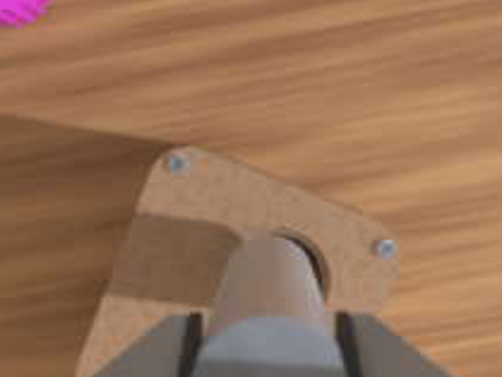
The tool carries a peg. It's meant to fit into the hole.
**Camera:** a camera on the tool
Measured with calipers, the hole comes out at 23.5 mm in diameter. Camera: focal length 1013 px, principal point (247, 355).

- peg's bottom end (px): (268, 279)
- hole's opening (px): (275, 281)
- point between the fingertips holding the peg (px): (269, 354)
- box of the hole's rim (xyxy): [229, 235, 322, 327]
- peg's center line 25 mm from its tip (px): (268, 296)
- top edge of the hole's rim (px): (275, 235)
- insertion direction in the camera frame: [0.02, -0.20, 0.98]
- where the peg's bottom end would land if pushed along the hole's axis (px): (268, 273)
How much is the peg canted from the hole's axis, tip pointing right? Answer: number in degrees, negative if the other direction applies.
0
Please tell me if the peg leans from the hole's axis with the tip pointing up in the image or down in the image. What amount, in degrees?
1 degree up
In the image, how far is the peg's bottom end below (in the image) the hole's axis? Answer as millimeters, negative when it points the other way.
-2.0
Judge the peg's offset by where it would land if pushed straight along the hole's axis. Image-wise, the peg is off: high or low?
High
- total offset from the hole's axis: 2.8 mm
